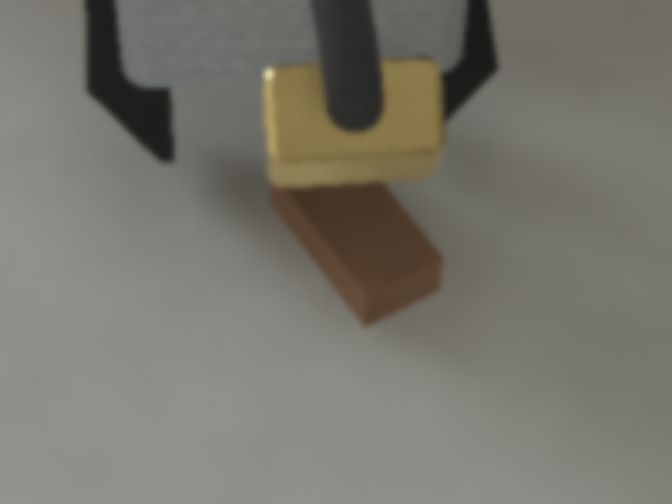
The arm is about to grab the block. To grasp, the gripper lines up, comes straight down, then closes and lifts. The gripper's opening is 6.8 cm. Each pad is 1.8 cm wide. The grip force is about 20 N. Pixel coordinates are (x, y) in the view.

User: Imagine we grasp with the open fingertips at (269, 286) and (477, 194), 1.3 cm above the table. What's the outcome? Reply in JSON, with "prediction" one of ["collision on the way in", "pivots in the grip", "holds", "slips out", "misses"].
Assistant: {"prediction": "holds"}
